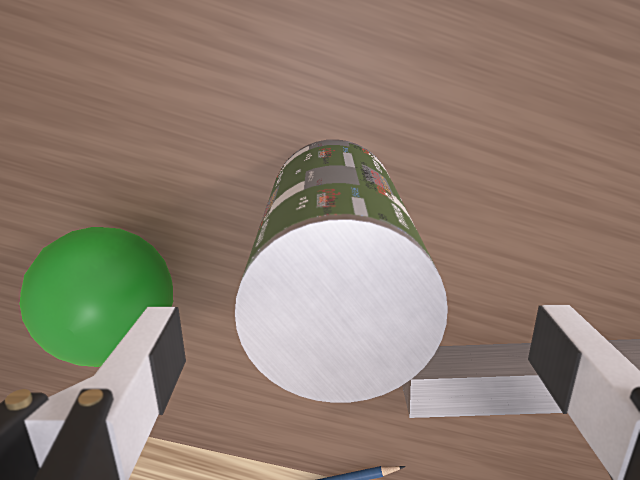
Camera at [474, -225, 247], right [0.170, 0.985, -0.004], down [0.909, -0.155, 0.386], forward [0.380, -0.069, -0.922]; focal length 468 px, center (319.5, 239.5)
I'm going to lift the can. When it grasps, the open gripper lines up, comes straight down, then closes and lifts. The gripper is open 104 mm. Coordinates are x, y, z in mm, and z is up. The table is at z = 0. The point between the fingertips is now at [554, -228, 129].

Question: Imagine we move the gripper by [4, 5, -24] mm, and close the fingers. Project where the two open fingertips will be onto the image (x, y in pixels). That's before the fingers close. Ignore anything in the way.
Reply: [219, 303] and [519, 302]

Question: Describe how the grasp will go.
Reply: It's held firmly, and lifts cleanly.

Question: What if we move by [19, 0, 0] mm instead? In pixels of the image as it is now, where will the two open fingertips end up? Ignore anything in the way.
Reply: [199, 383] and [531, 382]
